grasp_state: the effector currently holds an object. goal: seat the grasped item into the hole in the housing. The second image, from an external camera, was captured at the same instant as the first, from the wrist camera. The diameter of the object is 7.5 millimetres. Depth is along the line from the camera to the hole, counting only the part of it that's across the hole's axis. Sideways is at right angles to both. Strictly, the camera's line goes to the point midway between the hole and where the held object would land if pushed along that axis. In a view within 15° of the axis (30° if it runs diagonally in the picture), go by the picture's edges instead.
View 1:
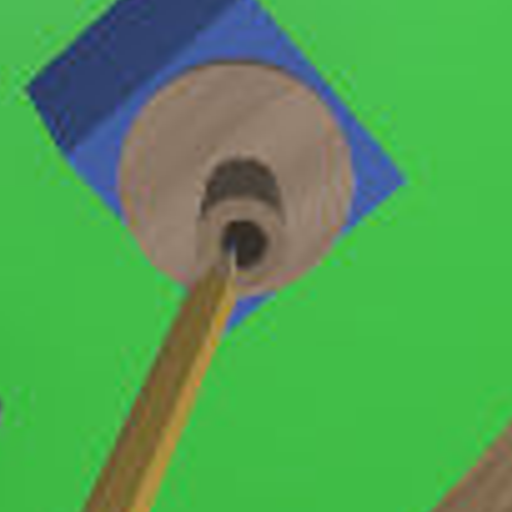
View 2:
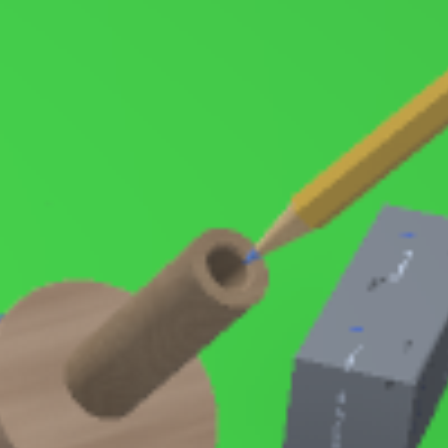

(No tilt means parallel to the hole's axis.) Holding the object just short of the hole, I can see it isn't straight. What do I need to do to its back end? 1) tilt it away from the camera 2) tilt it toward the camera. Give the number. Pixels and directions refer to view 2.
2

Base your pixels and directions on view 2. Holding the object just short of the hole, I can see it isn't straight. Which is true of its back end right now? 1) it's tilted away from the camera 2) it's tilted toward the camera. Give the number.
1

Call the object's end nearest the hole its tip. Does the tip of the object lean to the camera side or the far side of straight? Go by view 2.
It leans to the camera side, by 20.0°.
